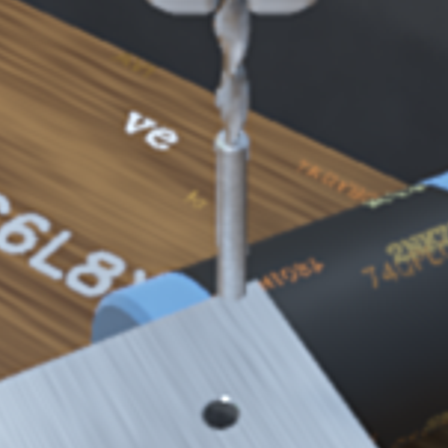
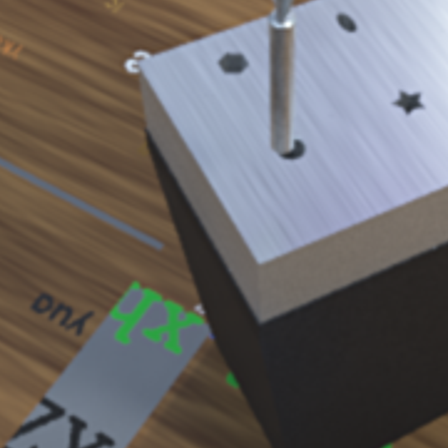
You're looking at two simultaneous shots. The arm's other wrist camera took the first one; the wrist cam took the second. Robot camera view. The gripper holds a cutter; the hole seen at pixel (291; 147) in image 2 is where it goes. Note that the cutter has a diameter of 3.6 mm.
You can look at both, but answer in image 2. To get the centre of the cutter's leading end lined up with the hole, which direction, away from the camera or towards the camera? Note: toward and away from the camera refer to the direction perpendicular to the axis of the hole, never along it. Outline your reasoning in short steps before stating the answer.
Image 2: leading end at [281, 146], hole at [291, 147]
Image 1: leading end at [232, 292], hole at [220, 413]
Let g be the gap along the axis, d the offset away from image 2's camera, and s the offset to the right in image 2
s ≈ -1.4 mm
In image 2 it looks 0.2 mm out along the axis: 0.65 g + 0.76 d + 0.01 s = 0.2
In image 1 it looks 15.2 mm out along the axis: 0.59 g - 0.81 d + 0.04 s = 15.2
Solving: g = 12.1 mm, d = -10.0 mm
=> away
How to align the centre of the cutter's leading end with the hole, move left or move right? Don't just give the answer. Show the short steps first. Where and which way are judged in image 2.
Leading end at [281, 146], hole at [291, 147]
Gap along the axis ≈ 12.1 mm
Pushed straight in, it lands at [281, 195]
Its miss has a component of 8.9 px left
Scale that way ≈ 6.13 px/mm
Offset = 8.9 / 6.13 = 1.5 mm
=> right
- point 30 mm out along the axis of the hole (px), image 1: [215, 250]
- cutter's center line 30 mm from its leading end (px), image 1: [232, 99]
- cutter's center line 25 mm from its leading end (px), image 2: [281, 15]
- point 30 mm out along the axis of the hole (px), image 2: [295, 6]
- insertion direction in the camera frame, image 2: [-0.01, 0.54, 0.84]
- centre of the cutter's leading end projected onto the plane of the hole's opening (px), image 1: [233, 353]
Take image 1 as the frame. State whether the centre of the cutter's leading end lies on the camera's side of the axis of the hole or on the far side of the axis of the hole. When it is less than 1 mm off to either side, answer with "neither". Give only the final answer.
far side
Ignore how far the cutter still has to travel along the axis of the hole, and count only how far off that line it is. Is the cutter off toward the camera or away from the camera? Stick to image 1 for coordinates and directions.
away from the camera
